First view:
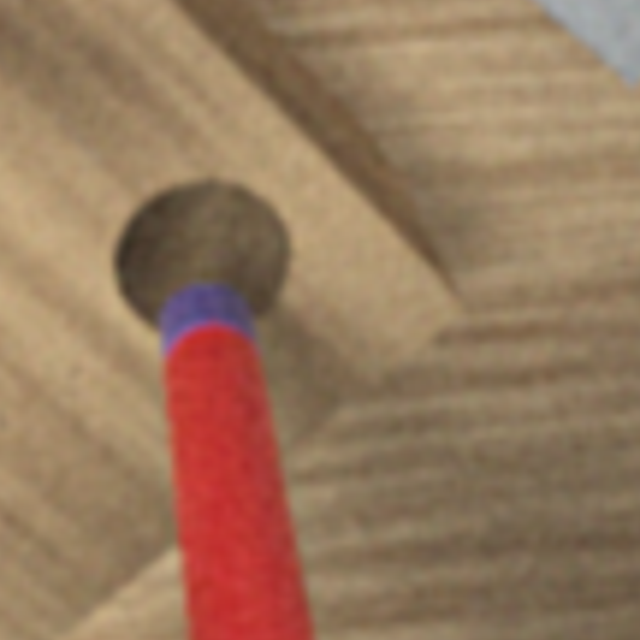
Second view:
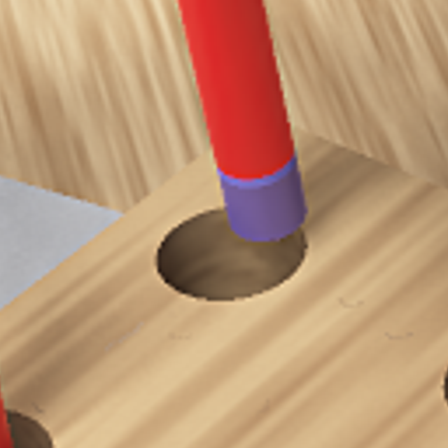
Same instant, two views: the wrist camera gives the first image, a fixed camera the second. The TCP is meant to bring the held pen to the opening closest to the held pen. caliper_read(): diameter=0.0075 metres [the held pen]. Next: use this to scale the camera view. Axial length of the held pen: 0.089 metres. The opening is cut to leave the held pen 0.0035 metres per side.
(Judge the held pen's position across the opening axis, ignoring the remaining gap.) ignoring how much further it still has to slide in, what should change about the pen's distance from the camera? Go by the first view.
make it closer
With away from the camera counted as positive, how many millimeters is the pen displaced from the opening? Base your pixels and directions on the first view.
3.8 mm
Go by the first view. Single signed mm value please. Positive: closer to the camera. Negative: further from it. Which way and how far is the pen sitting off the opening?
-3.8
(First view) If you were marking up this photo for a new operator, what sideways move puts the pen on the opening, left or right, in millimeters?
Right, 1.1 mm
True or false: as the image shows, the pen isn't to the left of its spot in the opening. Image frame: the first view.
False
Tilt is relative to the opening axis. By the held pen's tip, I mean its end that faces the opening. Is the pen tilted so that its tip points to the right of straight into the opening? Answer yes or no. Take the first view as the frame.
yes
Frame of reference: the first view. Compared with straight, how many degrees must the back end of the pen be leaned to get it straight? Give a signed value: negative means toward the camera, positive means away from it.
+4°
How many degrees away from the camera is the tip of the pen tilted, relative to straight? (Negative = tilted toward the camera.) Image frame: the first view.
4°
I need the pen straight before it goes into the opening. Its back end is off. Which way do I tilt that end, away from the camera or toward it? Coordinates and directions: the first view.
Away from the camera.
